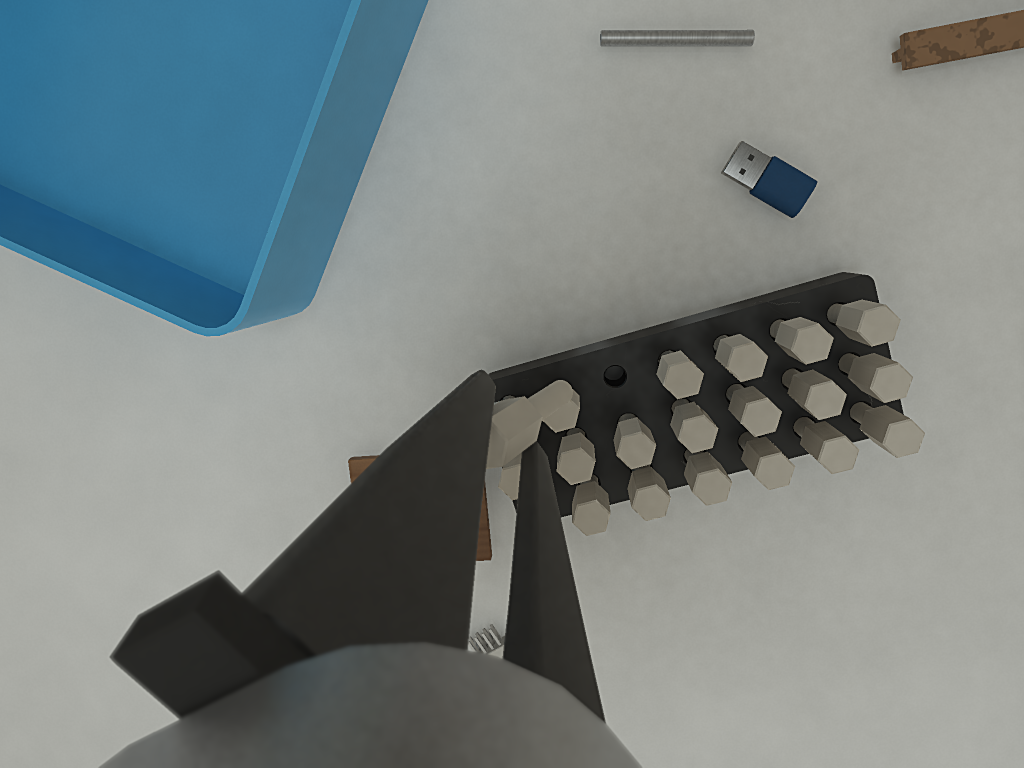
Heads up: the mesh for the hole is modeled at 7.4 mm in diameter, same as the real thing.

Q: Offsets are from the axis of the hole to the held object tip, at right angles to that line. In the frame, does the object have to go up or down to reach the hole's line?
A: It has to go down in the frame.
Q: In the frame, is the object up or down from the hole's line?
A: It's up from the line in the frame.
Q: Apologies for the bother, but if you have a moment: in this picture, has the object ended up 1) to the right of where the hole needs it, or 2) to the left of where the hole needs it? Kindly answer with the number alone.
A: 2
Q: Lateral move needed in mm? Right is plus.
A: 17.6 mm
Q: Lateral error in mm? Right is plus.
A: -17.6 mm
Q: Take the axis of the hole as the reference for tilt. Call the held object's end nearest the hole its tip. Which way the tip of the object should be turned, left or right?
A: It should be turned to the left.
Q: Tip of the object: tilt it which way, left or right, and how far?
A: 20° to the left
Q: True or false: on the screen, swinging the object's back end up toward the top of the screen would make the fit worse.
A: False
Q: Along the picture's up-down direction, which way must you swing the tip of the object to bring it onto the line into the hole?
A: Downward
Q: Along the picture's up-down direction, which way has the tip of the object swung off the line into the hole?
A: Upward
